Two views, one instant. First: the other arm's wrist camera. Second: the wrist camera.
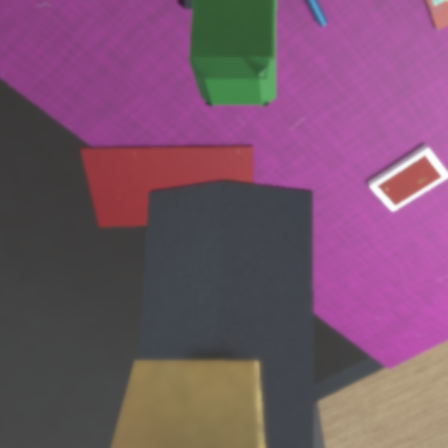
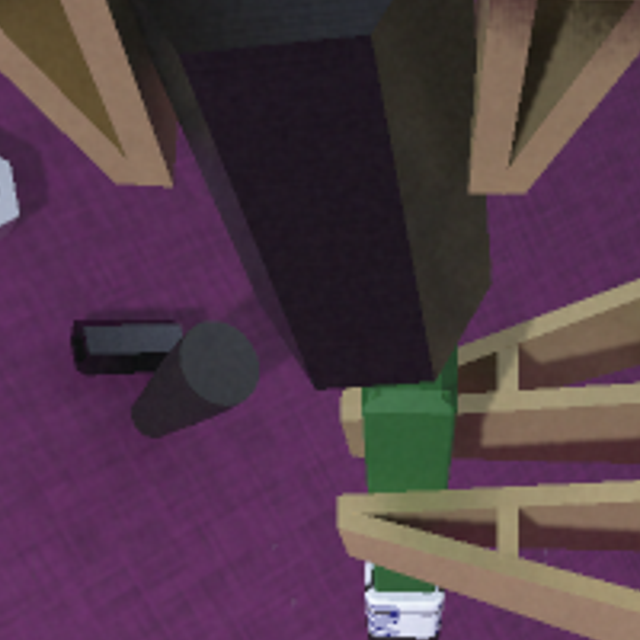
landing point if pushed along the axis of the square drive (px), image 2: (376, 362)
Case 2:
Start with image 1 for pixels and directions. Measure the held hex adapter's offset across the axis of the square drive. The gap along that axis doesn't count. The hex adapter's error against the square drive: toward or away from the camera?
Away
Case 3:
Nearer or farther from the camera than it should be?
farther
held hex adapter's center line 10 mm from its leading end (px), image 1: (234, 285)
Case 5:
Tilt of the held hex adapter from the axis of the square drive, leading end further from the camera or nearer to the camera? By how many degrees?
nearer, 7.0 deg
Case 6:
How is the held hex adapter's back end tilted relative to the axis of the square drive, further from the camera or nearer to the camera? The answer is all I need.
further
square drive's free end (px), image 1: (234, 92)
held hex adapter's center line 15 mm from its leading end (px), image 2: (345, 182)
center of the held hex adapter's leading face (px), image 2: (374, 294)
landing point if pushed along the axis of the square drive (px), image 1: (239, 106)
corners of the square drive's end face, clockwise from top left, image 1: (196, 74), (266, 74), (268, 108), (206, 108)
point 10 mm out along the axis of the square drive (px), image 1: (232, 171)
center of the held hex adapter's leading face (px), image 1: (236, 199)
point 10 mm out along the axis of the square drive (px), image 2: (411, 305)
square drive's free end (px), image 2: (410, 360)
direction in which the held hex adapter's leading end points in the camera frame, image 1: [0.01, -0.98, 0.17]
